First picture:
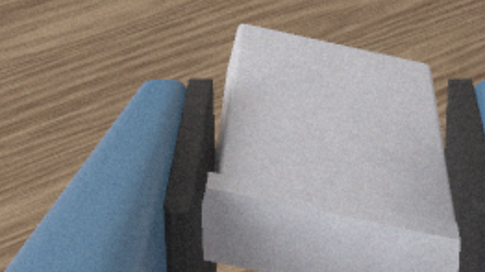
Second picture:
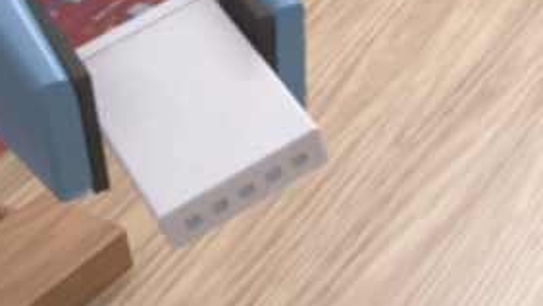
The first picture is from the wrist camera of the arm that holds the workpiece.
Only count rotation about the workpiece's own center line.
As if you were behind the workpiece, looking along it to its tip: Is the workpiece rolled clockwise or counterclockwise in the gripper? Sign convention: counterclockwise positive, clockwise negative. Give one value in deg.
-14

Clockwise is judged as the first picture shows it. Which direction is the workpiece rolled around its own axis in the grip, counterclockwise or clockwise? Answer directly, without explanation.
clockwise

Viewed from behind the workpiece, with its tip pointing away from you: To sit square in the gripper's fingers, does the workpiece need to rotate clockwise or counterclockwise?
counterclockwise
